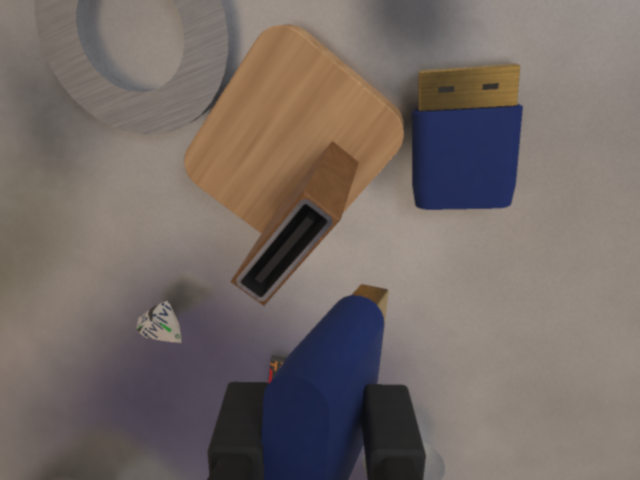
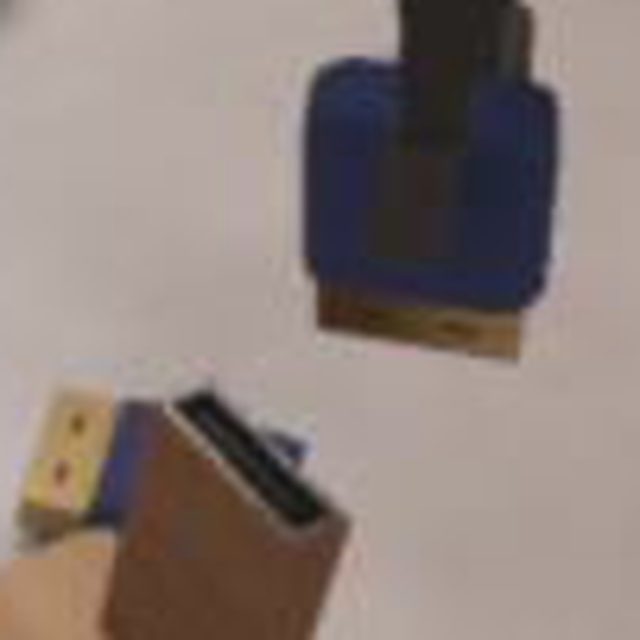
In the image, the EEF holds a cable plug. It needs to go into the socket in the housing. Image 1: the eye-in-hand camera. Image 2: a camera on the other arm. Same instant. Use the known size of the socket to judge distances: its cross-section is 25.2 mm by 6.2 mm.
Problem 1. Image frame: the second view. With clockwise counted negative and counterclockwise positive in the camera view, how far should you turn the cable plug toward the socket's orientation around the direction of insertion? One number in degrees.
-36°
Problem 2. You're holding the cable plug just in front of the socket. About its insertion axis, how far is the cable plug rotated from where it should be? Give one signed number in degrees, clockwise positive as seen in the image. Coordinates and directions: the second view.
-36°
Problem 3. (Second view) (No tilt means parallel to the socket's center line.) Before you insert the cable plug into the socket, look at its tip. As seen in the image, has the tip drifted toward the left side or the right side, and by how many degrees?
The right side, 11 degrees
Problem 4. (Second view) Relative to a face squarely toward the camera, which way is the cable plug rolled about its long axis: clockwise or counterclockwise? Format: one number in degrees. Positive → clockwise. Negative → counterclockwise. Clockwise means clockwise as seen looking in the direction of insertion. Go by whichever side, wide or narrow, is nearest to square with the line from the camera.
+14
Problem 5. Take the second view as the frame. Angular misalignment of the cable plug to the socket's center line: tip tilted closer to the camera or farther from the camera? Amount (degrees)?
11 deg farther
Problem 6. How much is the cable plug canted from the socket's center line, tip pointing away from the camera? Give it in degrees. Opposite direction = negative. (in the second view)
+11
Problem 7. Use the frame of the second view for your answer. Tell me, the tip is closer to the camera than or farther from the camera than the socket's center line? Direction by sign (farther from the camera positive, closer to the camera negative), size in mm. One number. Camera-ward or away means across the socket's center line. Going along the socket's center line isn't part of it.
+18.9
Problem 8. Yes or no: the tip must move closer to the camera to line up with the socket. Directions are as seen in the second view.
Yes
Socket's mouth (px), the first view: (282, 253)
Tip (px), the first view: (368, 343)
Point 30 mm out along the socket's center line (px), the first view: (238, 338)
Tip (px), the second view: (420, 329)
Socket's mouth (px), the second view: (250, 458)
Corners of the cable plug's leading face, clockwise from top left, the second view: (327, 294), (530, 328), (516, 365), (313, 330)
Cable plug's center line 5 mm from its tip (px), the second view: (421, 301)
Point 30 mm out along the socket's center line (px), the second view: (305, 262)
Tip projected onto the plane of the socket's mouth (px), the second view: (400, 389)
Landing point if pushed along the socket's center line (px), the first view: (371, 316)
